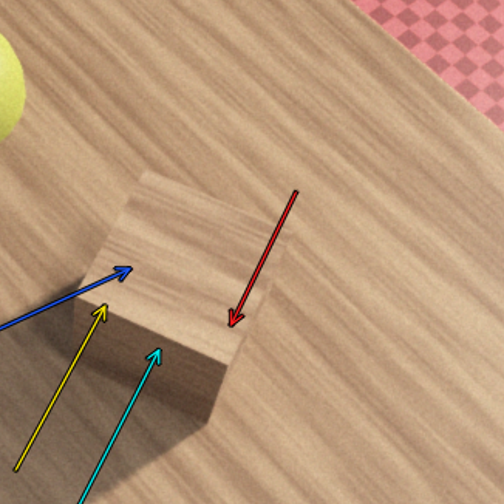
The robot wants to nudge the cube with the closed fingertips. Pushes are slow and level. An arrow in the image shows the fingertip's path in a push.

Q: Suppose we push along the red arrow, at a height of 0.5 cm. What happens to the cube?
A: It slides, and turns clockwise by about 25° (seen from above).
